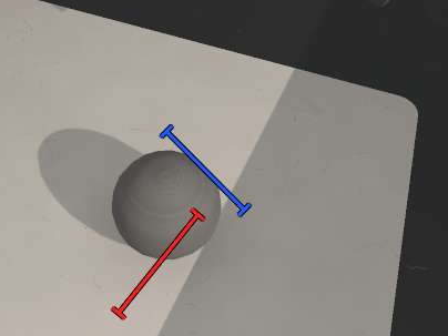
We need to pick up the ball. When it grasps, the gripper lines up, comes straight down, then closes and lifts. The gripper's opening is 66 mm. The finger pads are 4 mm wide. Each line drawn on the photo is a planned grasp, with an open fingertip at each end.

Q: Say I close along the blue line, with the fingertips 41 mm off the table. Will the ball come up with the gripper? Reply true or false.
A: false
